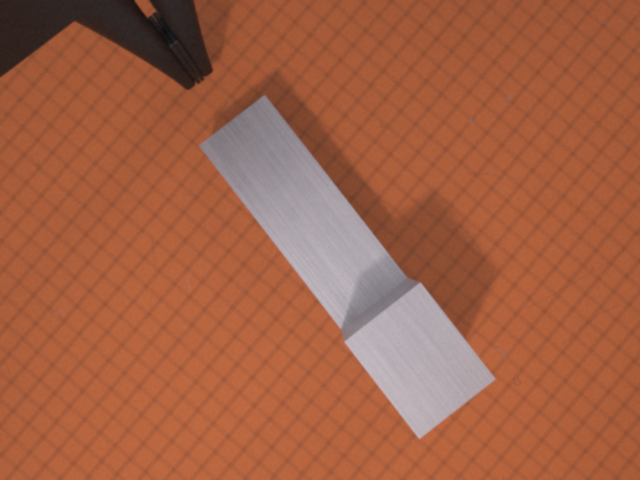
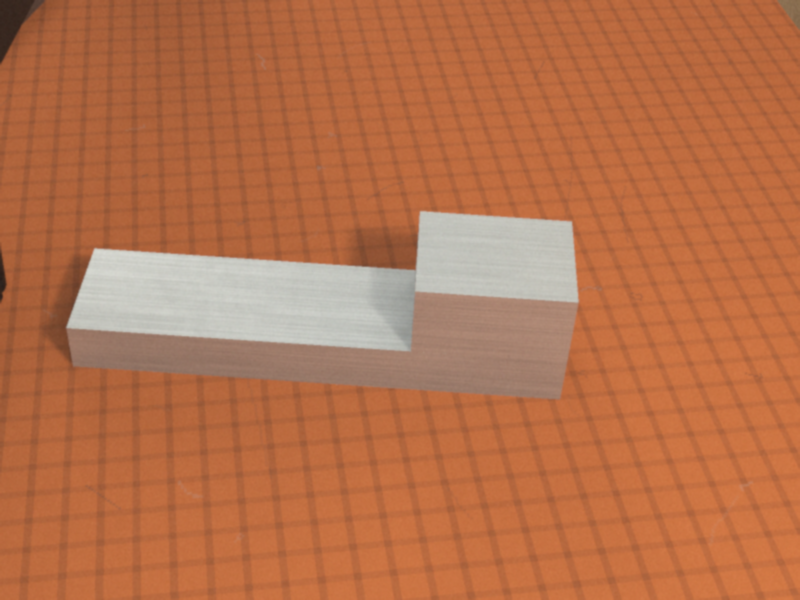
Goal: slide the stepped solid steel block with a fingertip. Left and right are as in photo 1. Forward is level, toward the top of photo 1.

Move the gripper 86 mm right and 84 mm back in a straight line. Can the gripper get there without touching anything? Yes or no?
No
